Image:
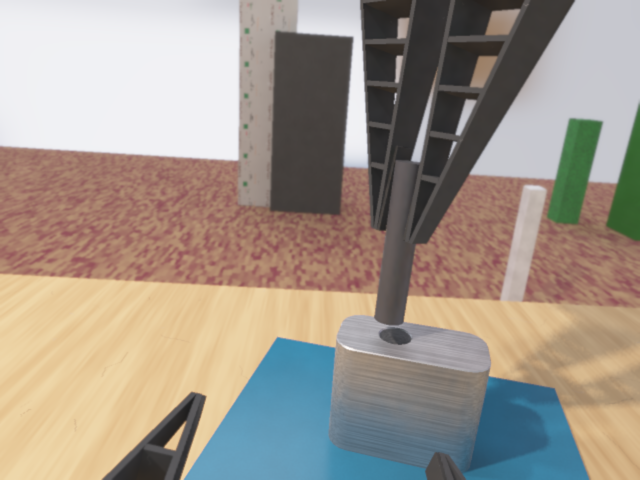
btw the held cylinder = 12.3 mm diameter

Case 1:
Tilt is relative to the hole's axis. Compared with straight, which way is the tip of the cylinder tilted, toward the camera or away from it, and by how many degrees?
Toward the camera, 4.0°

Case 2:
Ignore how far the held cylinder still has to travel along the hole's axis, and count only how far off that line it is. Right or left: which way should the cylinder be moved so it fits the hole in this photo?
right
